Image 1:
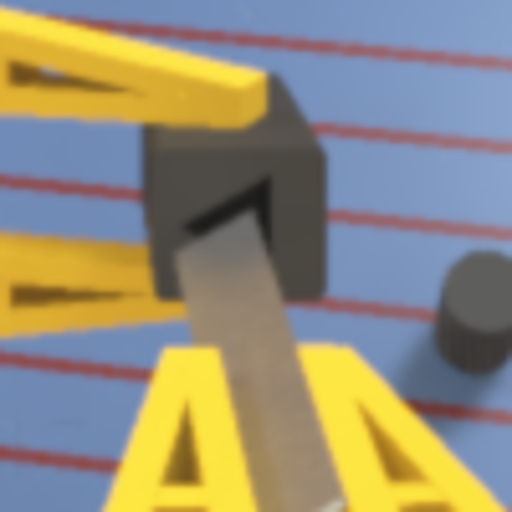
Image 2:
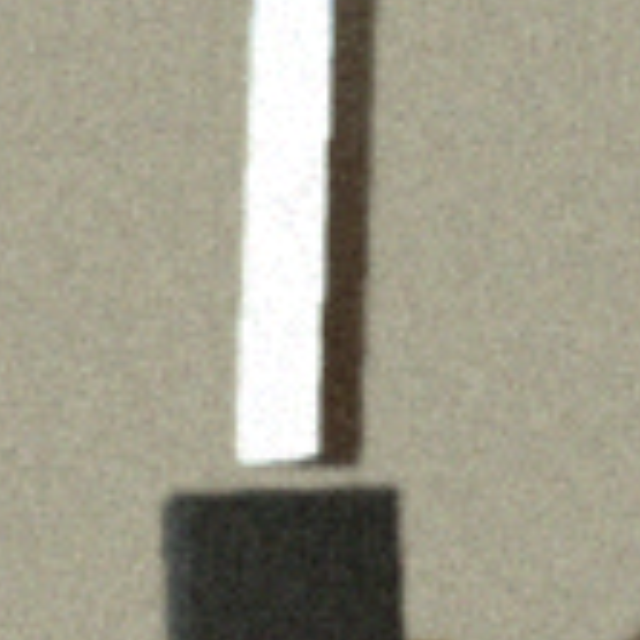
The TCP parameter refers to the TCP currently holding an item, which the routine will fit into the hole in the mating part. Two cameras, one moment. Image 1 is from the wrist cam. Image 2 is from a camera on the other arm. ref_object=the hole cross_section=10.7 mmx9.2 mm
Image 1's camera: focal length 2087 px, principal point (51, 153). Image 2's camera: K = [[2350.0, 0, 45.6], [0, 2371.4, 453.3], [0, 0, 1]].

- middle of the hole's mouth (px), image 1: (240, 226)
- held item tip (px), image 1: (225, 251)
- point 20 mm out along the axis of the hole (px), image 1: (256, 276)
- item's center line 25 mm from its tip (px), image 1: (250, 342)
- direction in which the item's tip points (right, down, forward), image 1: [-0.01, -0.27, 0.96]
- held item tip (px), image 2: (304, 464)
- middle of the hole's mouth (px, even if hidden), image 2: (274, 496)
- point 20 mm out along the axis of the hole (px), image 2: (263, 222)
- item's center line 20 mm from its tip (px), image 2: (314, 190)
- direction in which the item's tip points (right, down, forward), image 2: [-0.05, 0.99, -0.10]
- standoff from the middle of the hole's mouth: 2 mm
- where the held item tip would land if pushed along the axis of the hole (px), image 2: (306, 493)
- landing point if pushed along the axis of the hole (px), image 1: (224, 246)
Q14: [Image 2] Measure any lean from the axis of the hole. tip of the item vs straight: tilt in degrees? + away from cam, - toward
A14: -2°
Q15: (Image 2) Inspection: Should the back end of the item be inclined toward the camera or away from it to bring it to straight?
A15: The back end should be inclined 2° toward the camera.
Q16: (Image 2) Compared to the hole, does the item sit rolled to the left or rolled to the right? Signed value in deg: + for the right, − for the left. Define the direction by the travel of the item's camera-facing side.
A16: 0
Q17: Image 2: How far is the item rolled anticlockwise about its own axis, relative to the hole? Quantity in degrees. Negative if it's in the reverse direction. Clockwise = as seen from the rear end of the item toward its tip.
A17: 0
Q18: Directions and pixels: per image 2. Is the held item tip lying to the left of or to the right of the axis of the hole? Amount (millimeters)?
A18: 2 mm right
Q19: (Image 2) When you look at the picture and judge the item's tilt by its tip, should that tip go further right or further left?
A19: The tip should go further right.
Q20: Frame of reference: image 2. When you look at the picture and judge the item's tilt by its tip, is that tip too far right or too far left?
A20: The tip is too far left.
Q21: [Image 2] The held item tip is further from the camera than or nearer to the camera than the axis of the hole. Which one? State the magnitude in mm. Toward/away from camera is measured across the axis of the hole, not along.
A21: 1 mm nearer
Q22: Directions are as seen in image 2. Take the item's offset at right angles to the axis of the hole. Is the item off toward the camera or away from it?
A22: toward
